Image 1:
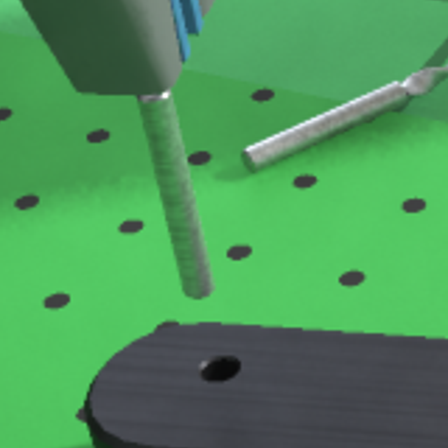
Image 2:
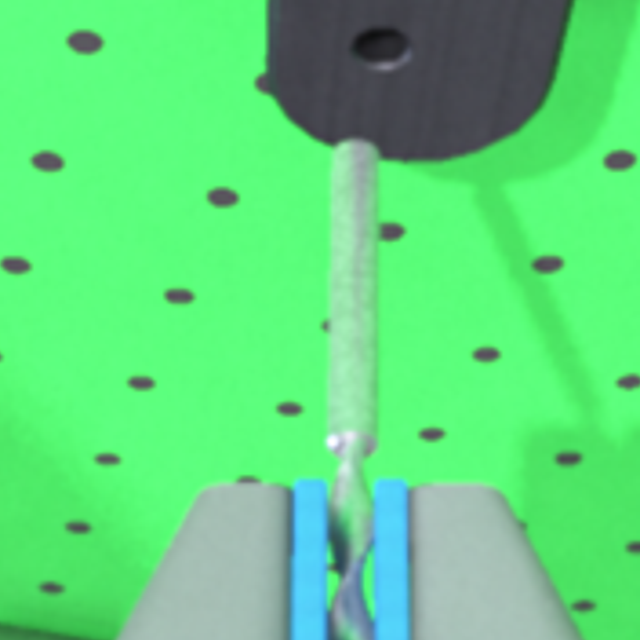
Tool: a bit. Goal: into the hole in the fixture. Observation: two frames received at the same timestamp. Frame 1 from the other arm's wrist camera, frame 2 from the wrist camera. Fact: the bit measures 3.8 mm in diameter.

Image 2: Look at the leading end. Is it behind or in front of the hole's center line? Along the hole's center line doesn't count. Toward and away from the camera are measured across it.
behind
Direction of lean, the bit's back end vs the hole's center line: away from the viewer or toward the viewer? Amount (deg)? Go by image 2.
0 deg
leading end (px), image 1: [199, 291]
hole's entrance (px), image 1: [219, 368]
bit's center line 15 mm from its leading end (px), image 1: [175, 185]
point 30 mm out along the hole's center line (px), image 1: [169, 161]
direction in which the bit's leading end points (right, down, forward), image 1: [0.04, 0.76, 0.64]
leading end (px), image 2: [355, 152]
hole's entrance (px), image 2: [381, 48]
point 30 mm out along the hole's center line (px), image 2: [384, 354]
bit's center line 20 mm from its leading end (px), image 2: [353, 362]
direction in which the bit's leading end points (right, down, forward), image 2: [0.01, -0.84, 0.54]
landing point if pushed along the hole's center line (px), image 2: [355, 57]
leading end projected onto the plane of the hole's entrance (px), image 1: [215, 357]
